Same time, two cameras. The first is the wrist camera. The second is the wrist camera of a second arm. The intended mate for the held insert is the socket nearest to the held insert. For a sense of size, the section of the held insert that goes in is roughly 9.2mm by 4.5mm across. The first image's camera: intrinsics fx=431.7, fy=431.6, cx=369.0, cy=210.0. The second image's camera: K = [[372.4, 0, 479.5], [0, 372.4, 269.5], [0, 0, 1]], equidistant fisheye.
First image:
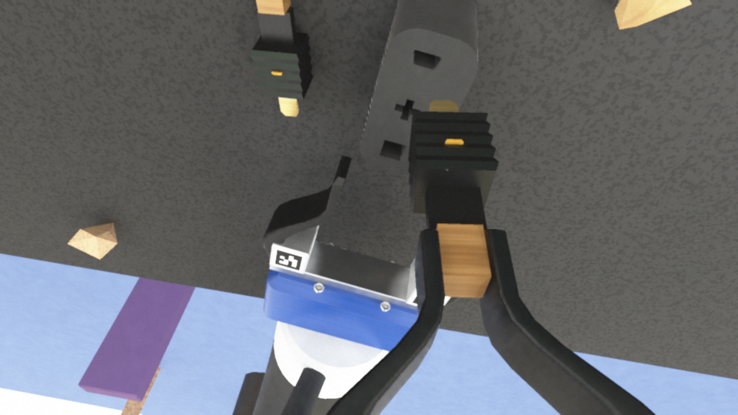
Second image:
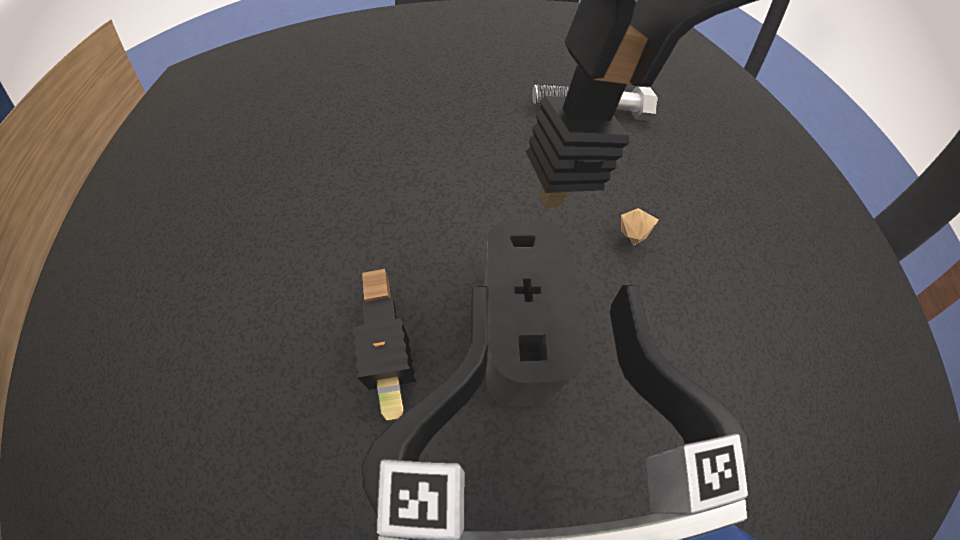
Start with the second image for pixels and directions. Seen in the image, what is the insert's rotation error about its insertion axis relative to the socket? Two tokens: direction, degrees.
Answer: anticlockwise 12.7
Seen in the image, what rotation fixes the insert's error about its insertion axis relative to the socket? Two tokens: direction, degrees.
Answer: clockwise 12.7
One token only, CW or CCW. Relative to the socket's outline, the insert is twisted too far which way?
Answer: CCW
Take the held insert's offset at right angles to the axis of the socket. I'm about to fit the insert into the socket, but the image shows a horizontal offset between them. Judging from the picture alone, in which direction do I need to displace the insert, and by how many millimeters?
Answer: Left, 7.1 mm.
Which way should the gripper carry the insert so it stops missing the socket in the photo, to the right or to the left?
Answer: It should carry it to the left.
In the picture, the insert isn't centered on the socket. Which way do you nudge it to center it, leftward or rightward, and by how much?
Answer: Leftward, 7.1 mm
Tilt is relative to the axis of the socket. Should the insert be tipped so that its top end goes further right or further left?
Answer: left
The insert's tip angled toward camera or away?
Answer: toward
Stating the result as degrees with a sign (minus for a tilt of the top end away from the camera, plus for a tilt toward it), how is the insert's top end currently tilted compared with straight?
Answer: -2.4°
